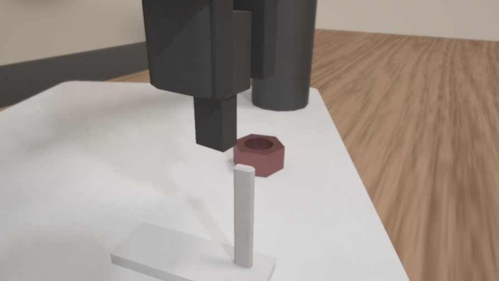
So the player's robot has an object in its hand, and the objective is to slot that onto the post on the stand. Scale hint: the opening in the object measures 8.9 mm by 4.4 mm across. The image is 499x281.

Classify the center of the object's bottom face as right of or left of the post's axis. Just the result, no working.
Left

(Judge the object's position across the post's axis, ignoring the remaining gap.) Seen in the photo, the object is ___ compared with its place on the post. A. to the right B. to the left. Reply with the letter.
B

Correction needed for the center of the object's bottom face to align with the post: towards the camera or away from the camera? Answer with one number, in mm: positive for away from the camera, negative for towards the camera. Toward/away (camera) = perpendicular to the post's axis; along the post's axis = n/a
1

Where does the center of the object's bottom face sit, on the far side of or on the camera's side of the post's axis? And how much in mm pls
1 mm to the camera's side

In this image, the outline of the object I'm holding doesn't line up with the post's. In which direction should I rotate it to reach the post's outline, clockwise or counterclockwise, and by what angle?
Counterclockwise, 13°.

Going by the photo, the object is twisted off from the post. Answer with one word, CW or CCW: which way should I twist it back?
CCW

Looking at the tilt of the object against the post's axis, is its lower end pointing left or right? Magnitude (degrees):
0°

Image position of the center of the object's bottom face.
(216, 144)

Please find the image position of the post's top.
(244, 166)

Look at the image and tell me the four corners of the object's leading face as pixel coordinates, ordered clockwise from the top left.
(195, 144), (210, 136), (237, 144), (223, 153)

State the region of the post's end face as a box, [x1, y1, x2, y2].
[236, 164, 252, 168]

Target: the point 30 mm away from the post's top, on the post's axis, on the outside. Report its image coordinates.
(244, 89)

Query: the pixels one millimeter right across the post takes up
2.6

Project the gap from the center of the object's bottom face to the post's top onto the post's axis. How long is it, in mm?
10 mm

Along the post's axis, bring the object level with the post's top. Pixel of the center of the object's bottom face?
(217, 168)
